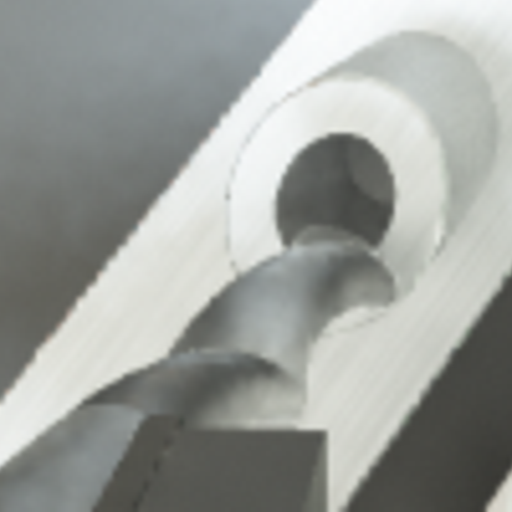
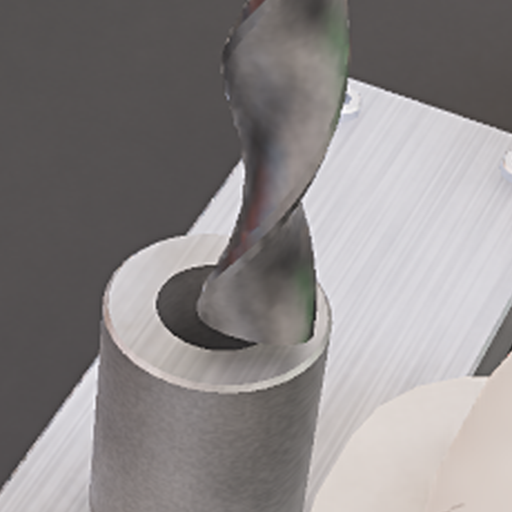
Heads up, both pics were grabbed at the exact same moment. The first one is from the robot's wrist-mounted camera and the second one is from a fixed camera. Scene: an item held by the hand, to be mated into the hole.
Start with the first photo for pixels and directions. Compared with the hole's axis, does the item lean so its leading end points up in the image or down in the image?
down
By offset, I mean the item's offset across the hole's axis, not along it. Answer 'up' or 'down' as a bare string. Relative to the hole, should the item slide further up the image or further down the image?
up
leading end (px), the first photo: (347, 266)
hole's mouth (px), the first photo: (335, 202)
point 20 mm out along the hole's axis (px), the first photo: (247, 285)
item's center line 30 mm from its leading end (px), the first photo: (204, 406)
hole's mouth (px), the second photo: (218, 307)
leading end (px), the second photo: (255, 324)
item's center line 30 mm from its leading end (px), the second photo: (292, 4)
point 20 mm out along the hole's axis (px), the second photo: (241, 110)
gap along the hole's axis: 2 mm
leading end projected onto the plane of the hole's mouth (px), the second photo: (253, 339)
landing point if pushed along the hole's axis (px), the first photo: (353, 259)
